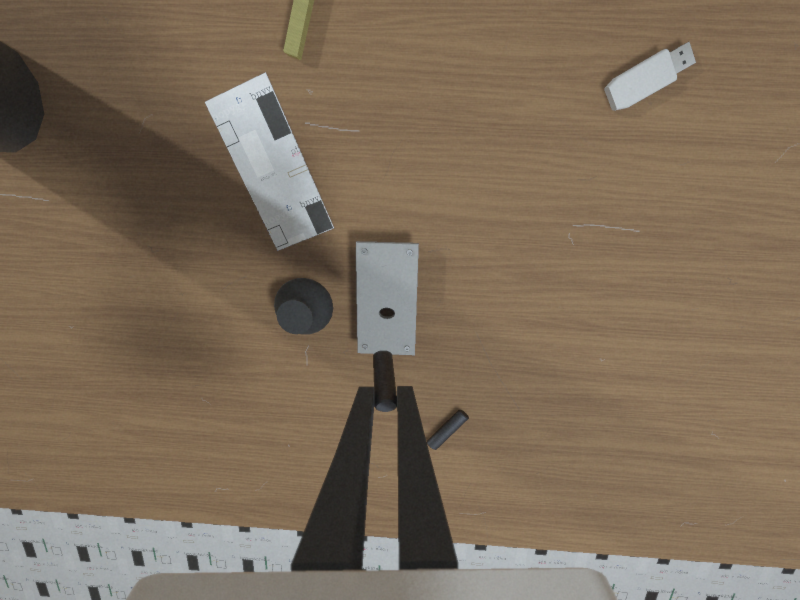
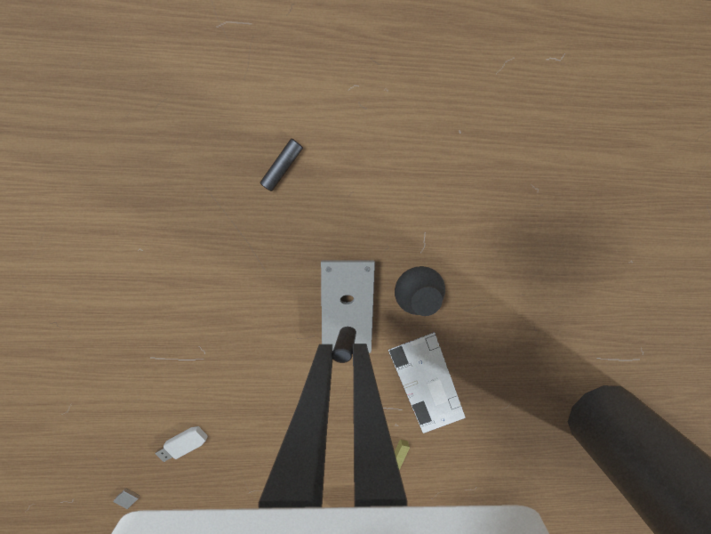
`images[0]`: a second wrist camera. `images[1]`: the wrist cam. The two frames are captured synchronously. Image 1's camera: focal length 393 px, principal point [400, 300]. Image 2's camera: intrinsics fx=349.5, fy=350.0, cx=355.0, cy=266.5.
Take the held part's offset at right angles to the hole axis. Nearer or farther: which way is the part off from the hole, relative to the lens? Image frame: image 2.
Nearer
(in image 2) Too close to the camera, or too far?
Too close.
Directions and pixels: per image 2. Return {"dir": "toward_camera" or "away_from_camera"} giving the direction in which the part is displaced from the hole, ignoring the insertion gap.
{"dir": "toward_camera"}
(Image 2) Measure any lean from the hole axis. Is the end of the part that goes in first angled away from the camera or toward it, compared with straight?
away
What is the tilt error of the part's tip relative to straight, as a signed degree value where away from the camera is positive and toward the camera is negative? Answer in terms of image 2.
+11°
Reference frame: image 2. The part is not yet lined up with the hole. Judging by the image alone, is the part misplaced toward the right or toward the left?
Toward the left
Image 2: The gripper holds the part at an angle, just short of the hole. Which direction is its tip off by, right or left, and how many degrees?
Right, 6 degrees
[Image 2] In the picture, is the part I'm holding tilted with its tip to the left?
No
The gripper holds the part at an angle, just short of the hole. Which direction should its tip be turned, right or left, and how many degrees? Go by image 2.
Left, 6 degrees
